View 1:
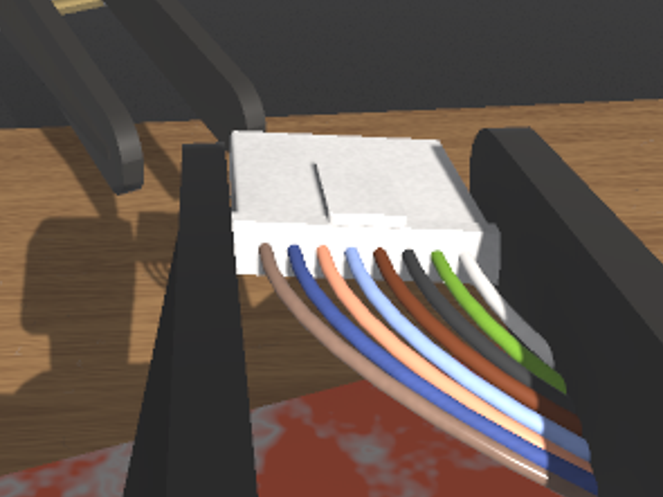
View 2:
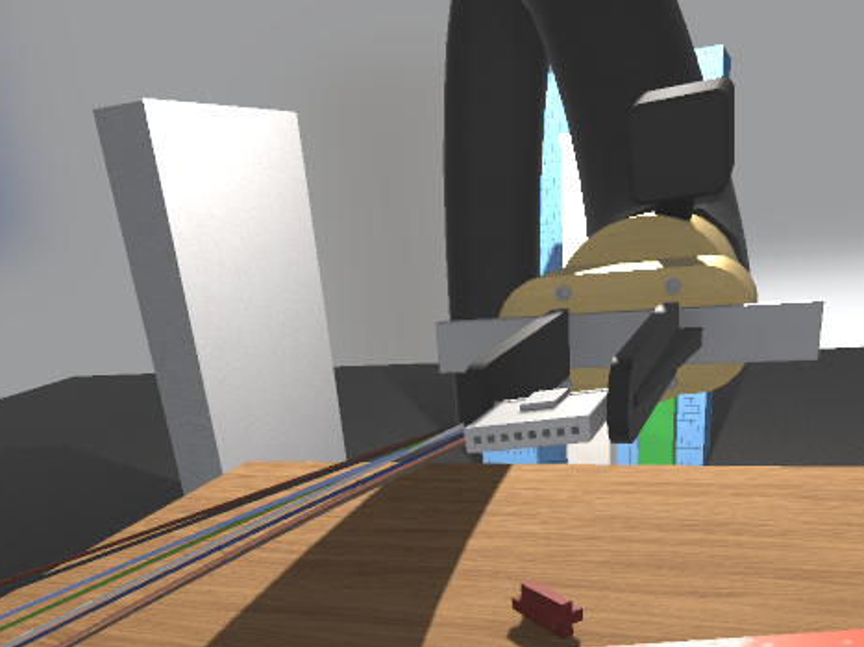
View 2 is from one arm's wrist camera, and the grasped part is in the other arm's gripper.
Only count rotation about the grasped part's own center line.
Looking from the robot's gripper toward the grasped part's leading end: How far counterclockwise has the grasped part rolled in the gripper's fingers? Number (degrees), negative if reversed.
-6

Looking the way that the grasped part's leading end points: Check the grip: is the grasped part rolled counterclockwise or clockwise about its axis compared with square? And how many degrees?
6° clockwise

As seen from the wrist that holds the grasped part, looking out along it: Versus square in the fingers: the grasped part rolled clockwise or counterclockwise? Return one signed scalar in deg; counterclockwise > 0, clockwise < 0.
-6

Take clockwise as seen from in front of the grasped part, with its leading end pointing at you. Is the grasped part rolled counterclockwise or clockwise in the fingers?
counterclockwise

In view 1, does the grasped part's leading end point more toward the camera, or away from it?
away
